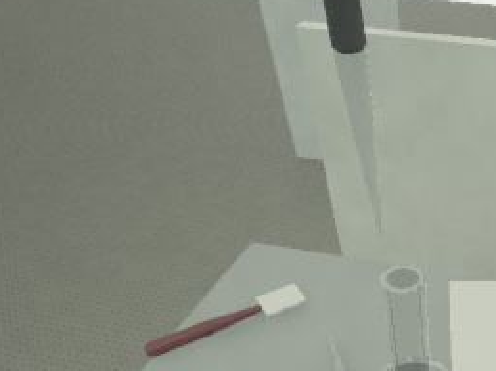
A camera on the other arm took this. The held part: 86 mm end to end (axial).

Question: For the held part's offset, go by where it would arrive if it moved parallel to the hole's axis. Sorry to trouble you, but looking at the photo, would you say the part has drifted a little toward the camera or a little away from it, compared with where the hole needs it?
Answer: away

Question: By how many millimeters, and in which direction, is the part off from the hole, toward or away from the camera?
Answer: 6.3 mm away from the camera

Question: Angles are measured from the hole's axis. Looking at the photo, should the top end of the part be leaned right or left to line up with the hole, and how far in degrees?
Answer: Right, 2°
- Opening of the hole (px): (402, 277)
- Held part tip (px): (381, 234)
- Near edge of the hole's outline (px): (403, 288)
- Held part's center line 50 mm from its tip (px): (350, 50)
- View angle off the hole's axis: 54°
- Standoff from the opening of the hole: 12.6 mm
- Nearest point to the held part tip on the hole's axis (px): (399, 244)
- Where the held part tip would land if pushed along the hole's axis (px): (385, 268)
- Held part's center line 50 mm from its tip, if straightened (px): (357, 50)
